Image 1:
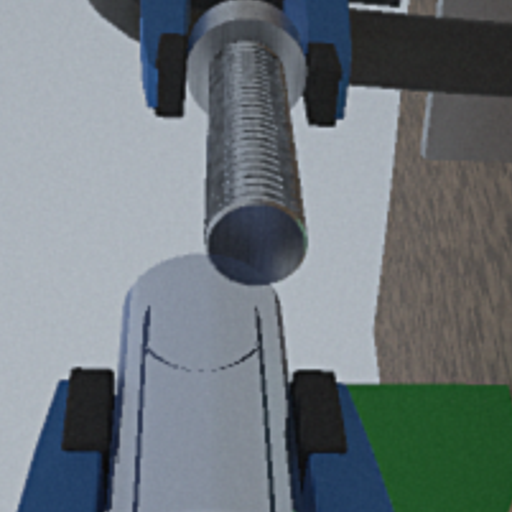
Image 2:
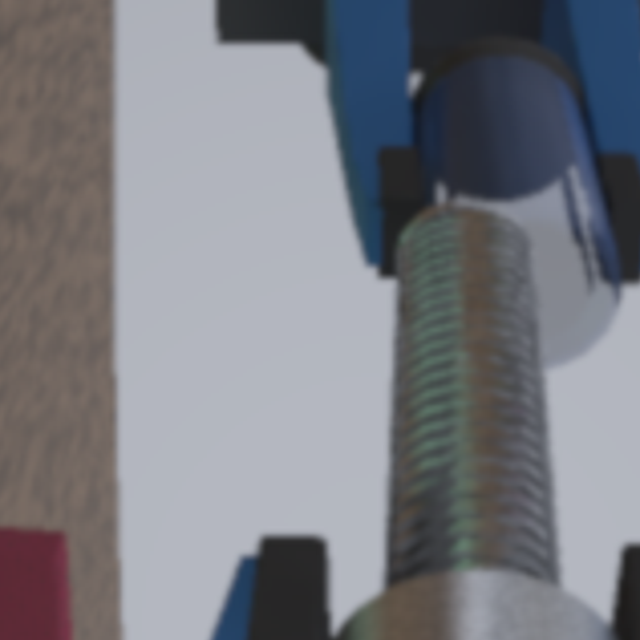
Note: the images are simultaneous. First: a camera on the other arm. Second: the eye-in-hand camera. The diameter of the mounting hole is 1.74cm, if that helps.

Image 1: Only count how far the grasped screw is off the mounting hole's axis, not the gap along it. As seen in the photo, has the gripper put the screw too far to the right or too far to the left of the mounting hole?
It has put it too far to the right.

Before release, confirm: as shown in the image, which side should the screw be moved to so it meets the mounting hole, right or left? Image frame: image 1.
Left

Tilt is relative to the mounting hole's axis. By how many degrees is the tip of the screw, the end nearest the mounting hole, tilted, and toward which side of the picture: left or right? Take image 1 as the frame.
1.6° to the left

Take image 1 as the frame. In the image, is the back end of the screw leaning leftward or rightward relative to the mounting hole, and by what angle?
Rightward, 1.6°

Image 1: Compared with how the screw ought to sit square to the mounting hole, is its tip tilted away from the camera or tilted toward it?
Toward it

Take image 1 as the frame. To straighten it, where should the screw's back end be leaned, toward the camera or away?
It should be leaned toward the camera.

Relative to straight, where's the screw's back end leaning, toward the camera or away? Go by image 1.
It's leaning away from the camera.

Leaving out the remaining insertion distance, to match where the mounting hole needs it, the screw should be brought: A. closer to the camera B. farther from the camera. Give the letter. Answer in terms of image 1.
B

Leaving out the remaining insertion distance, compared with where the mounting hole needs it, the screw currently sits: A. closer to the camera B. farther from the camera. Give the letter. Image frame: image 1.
A
